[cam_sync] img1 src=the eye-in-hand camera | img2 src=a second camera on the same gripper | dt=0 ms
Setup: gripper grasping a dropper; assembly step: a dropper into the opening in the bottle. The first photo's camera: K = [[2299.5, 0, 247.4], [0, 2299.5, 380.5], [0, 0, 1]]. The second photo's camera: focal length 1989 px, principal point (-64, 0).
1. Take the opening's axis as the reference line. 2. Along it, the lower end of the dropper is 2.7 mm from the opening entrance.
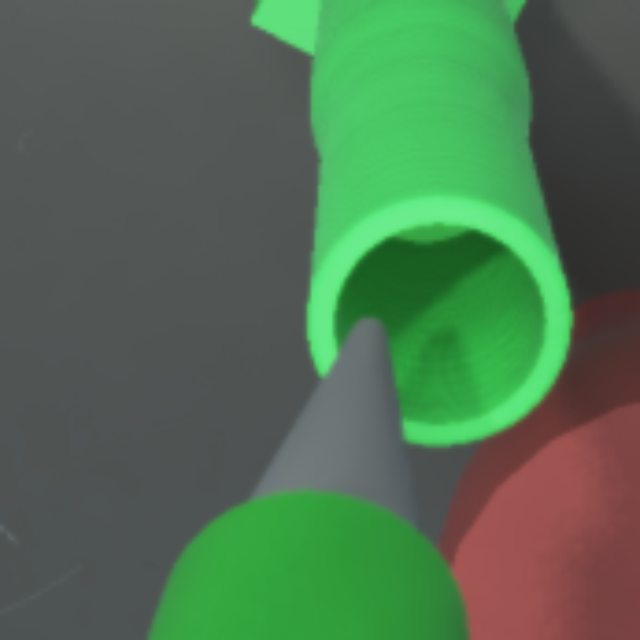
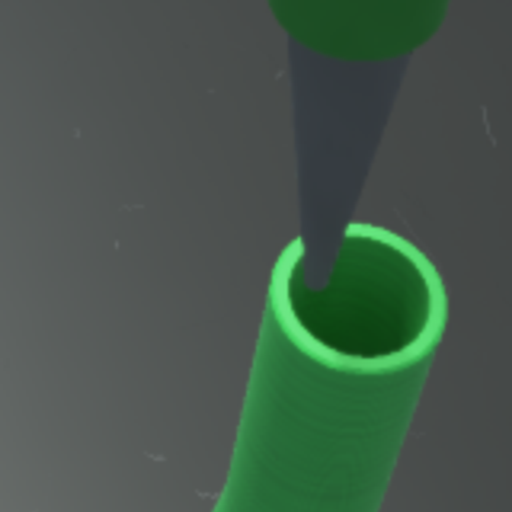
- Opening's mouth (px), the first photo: (439, 325)
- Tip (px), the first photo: (369, 334)
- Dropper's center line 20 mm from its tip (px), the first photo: (348, 443)
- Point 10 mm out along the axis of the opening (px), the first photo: (443, 375)
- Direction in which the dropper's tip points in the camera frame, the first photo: [0.11, -0.33, 0.94]
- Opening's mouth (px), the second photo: (359, 295)
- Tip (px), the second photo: (315, 280)
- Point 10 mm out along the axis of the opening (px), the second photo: (374, 241)
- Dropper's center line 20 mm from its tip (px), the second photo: (332, 165)
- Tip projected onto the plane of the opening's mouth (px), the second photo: (312, 294)
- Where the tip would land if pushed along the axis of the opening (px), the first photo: (369, 321)
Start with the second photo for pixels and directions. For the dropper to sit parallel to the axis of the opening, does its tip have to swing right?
No
